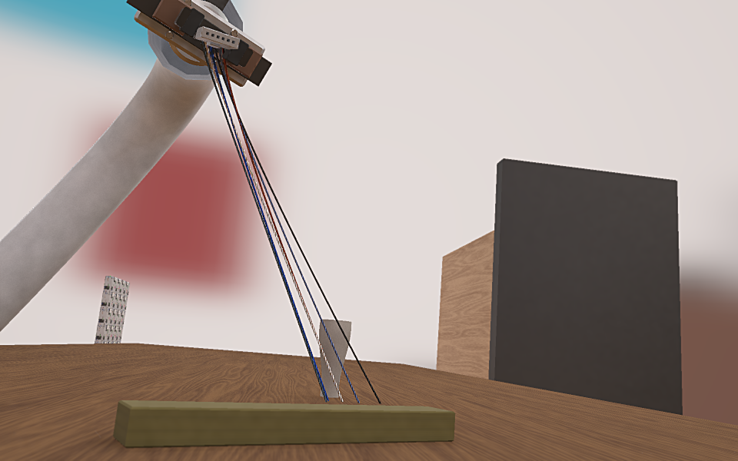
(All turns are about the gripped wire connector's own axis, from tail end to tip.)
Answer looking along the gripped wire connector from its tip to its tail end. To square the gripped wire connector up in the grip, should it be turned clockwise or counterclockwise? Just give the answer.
clockwise
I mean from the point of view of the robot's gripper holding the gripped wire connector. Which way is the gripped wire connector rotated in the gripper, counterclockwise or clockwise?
clockwise
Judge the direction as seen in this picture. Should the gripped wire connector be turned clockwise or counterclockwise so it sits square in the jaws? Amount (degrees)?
clockwise, 15°
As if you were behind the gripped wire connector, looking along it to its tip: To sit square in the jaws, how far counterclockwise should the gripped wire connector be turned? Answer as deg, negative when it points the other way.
+15
